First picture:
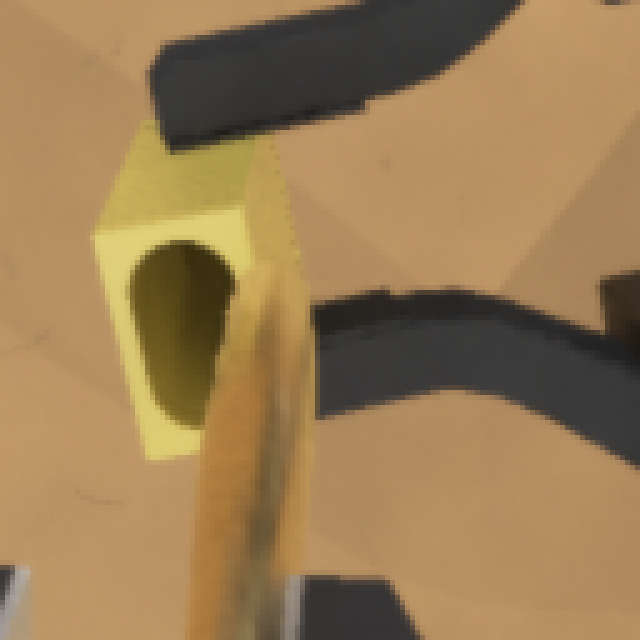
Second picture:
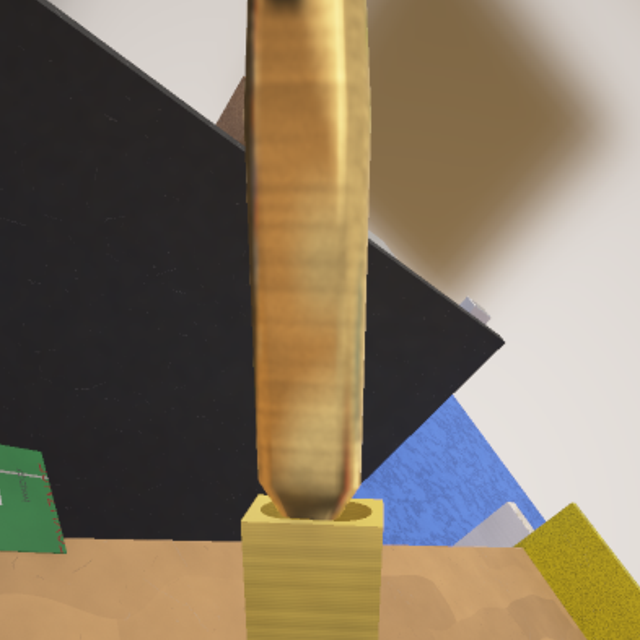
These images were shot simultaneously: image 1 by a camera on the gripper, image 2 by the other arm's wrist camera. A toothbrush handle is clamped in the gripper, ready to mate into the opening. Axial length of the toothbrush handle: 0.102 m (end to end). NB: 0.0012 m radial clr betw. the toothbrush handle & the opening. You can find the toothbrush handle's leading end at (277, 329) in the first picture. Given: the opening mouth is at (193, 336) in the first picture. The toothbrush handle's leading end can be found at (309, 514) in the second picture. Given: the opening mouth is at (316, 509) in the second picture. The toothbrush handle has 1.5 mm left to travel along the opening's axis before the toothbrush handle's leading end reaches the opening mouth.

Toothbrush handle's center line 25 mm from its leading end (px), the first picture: (261, 443)
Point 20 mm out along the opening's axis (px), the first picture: (171, 425)
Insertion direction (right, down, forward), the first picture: [-0.04, -0.38, 0.92]
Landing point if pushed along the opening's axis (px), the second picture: (309, 526)
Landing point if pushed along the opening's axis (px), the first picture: (278, 323)
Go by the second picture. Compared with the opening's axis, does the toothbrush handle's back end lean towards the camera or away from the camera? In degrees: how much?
0.0°
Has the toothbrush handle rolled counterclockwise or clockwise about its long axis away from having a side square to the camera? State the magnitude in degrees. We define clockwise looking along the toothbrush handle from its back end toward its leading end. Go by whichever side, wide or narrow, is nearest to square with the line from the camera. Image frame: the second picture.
14.2° clockwise
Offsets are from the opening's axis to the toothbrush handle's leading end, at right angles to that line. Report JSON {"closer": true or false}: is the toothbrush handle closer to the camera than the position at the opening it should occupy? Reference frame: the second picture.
{"closer": true}
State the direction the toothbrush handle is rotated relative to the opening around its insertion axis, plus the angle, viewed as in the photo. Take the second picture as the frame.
clockwise, 7.5°
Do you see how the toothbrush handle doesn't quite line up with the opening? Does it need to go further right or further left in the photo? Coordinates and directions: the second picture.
It needs to go further right.
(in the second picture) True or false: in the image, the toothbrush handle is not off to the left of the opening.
False
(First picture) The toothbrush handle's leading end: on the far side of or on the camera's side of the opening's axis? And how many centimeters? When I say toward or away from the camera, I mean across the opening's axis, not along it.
0.22 cm to the camera's side
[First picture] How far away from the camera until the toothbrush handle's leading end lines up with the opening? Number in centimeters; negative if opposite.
0.22
